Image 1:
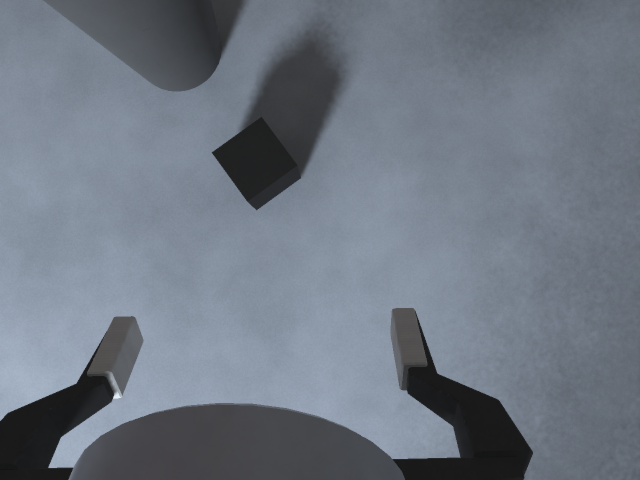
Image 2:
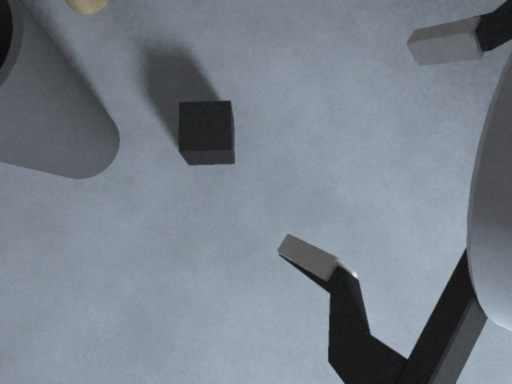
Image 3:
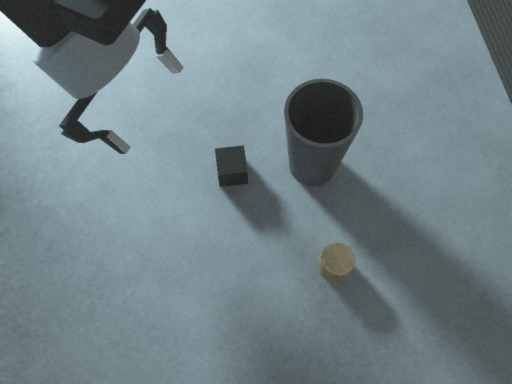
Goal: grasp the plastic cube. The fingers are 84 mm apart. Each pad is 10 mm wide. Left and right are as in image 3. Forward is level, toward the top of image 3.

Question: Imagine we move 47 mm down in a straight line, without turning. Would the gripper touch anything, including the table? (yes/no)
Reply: no
